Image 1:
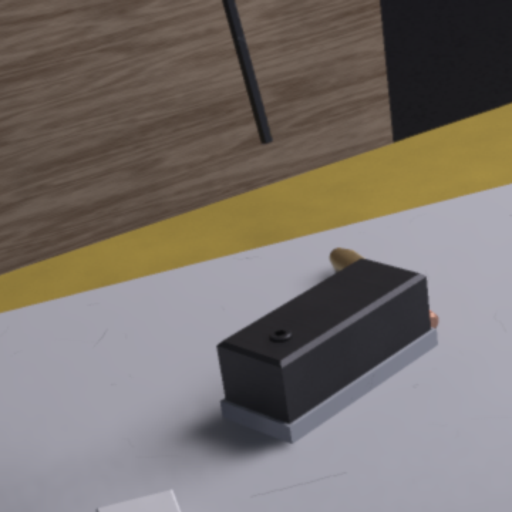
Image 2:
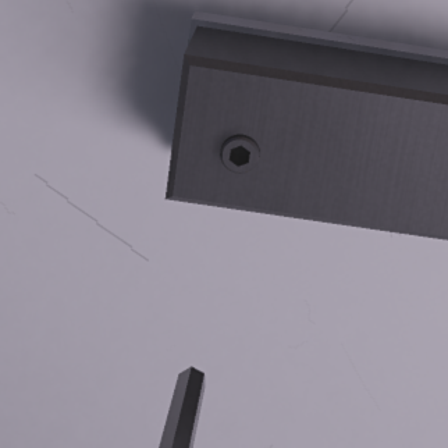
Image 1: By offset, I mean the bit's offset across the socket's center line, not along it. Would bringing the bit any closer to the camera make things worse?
Yes

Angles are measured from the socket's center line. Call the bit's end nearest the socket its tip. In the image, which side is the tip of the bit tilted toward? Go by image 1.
Right

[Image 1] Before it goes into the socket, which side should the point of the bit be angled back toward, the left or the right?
It should be angled back toward the left.

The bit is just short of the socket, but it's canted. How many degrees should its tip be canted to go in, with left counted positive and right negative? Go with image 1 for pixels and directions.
+7°

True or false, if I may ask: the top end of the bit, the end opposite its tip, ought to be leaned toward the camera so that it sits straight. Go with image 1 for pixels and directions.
True

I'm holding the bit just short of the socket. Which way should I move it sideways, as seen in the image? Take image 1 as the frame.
Left.

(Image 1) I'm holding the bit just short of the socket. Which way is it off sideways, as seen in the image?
Right.
